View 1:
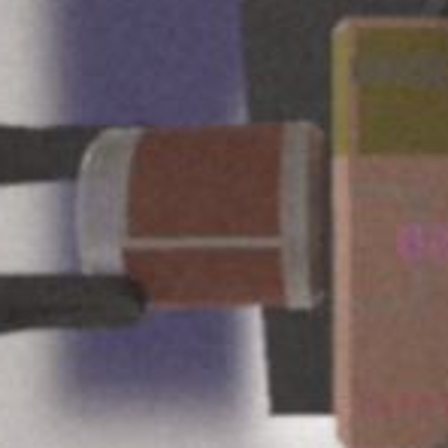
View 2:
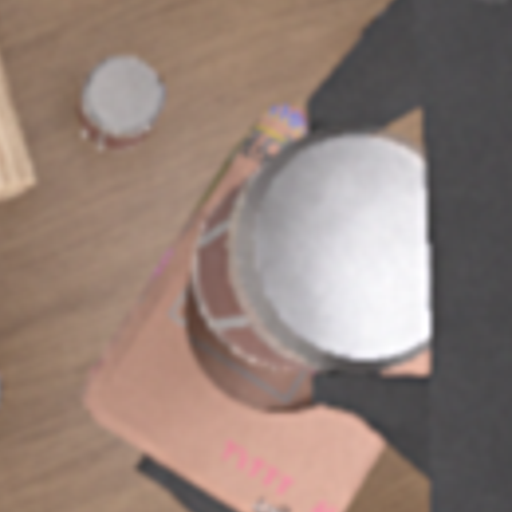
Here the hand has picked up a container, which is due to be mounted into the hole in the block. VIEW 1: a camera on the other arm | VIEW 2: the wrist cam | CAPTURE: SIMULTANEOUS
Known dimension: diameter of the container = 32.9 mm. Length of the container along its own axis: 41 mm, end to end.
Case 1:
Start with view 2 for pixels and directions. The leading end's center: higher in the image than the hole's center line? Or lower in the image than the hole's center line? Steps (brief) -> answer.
Leading end at [288, 270], hole at [283, 313]
Gap along the axis ≈ 2.8 mm
Pushed straight in, it lands at [284, 271]
Its miss has a component of 41.1 px toward the top of the picture
Scale that way ≈ 5.89 px/mm
Offset = 41.1 / 5.89 = 7.0 mm
Final answer: Higher
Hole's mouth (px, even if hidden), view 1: [339, 245]
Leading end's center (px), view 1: [324, 214]
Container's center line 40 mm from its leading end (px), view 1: [109, 218]
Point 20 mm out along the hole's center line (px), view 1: [225, 246]
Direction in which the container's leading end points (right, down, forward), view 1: [1.00, 0.00, -0.08]
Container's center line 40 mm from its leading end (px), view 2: [361, 246]
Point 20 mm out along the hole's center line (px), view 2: [314, 308]
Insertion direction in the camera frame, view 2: [-0.15, 0.04, 0.99]
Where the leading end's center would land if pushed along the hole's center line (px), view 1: [339, 214]
